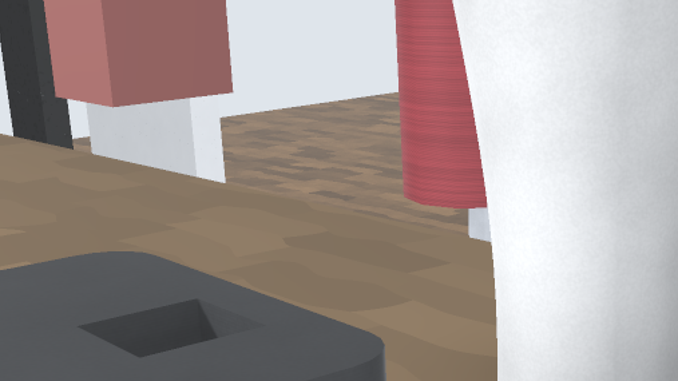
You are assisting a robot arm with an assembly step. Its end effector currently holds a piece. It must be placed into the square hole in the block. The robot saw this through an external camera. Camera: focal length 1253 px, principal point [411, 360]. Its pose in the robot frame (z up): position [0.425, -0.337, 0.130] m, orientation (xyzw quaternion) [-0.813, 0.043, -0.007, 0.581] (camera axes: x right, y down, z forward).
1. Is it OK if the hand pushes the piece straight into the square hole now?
Yes. It's lined up and straight, so push it straight in.
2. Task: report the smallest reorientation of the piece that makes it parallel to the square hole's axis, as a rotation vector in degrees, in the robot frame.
[0, 0, 0]
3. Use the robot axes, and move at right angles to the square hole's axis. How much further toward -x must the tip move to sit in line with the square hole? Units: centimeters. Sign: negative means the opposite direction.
-0.02
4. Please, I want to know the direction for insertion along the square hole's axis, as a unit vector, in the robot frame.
[0.00, 0.00, -1.00]
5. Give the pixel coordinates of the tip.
[143, 94]
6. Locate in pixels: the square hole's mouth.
[170, 326]
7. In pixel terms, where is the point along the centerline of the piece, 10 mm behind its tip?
[137, 30]
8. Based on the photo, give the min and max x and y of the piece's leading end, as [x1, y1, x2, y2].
[55, 83, 233, 107]
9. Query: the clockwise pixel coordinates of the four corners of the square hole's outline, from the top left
[76, 326], [197, 298], [266, 325], [139, 357]
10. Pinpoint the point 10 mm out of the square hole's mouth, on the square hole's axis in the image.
[164, 269]
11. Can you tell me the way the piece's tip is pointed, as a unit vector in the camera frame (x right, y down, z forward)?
[0.04, 0.94, 0.33]
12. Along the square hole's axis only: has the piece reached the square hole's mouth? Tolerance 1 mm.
no
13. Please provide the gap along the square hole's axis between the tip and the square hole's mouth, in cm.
3.90 cm
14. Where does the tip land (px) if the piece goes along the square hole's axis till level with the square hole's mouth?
[168, 327]
